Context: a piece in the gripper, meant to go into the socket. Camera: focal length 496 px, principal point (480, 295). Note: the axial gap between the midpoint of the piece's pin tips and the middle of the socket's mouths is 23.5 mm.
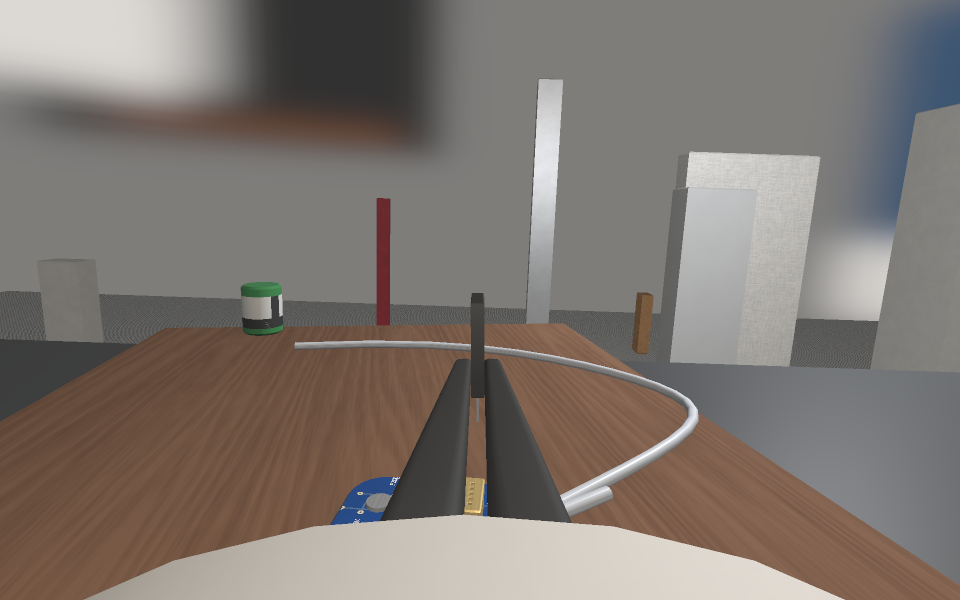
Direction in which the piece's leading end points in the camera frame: [0.00, 0.98, 0.19]
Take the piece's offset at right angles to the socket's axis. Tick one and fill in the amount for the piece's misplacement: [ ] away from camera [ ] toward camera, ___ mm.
Away from camera, 2 mm
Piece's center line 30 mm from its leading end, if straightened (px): (481, 308)
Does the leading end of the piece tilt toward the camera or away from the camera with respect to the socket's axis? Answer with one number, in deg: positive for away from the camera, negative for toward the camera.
1
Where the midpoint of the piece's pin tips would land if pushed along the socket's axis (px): (475, 490)
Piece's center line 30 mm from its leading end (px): (477, 308)
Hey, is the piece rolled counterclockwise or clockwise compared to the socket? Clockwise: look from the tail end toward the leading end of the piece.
Counterclockwise
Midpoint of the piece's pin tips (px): (477, 413)
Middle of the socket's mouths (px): (471, 492)
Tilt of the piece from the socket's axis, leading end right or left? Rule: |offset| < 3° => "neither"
neither
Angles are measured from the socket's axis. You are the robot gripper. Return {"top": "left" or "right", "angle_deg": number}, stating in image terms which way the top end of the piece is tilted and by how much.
{"top": "left", "angle_deg": 2}
